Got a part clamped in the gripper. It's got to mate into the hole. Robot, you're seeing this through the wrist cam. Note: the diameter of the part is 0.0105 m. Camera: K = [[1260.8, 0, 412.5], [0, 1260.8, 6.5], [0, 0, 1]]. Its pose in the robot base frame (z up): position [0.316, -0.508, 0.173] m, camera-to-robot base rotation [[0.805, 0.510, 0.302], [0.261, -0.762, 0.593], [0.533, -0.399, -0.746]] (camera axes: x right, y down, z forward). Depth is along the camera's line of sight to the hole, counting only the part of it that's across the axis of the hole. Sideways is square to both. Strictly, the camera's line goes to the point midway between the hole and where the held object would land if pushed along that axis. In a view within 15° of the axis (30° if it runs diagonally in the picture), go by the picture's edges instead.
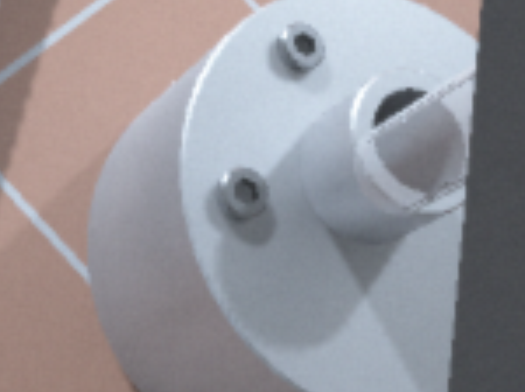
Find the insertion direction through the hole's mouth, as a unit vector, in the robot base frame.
[0.00, 0.00, -1.00]
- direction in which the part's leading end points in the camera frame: [-0.53, 0.40, 0.75]
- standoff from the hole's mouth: 8.9 mm
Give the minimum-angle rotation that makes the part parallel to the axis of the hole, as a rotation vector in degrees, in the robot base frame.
[0, 0, 0]
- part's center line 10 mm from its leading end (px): (441, 142)
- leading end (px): (393, 170)
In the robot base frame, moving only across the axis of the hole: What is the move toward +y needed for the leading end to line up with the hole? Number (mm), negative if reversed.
+11.3
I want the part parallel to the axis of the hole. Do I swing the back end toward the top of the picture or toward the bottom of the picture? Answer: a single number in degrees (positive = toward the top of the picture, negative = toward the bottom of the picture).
0
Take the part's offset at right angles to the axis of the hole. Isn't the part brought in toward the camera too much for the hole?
Yes
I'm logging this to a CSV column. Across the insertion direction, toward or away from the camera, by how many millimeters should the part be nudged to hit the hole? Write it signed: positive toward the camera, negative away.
-12.7
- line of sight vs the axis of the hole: 39°
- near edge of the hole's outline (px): (381, 162)
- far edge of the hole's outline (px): (456, 118)
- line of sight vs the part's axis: 37°
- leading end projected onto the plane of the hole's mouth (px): (354, 193)
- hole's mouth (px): (419, 139)
